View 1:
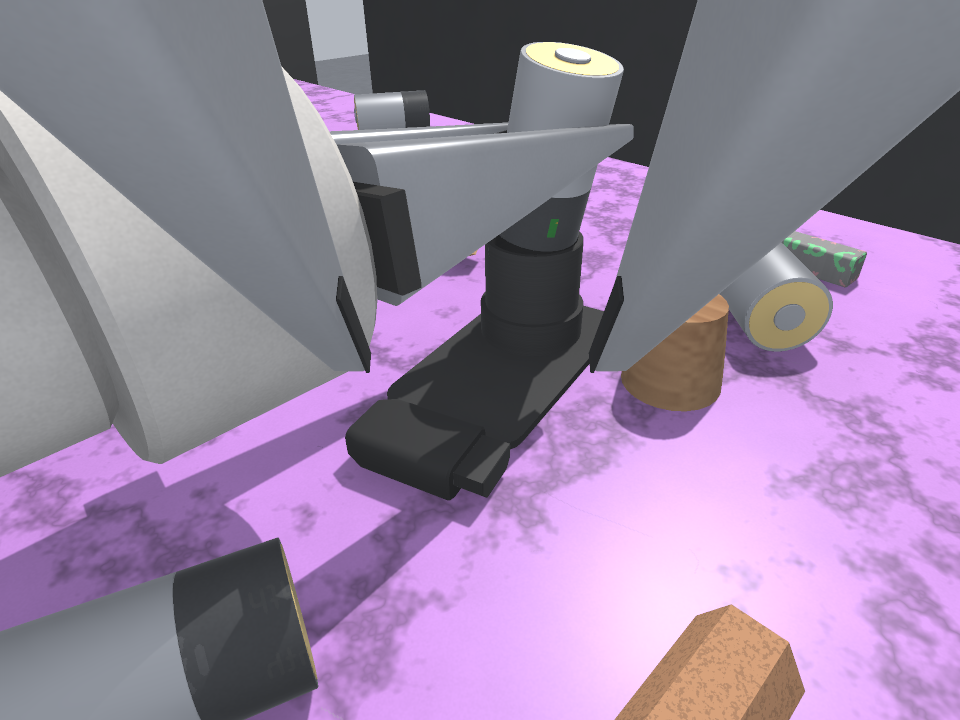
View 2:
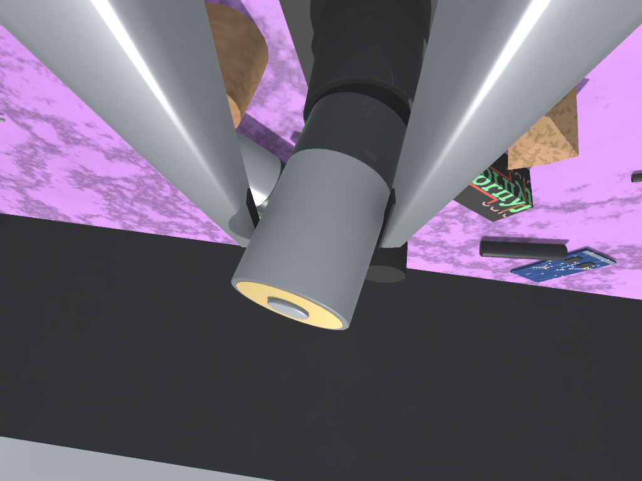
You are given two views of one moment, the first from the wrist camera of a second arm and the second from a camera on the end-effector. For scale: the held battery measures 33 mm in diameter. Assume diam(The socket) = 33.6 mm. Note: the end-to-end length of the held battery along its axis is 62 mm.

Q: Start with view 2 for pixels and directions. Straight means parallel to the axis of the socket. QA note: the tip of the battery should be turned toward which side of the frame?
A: Left
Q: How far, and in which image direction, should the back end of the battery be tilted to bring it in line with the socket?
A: 11.8° to the right
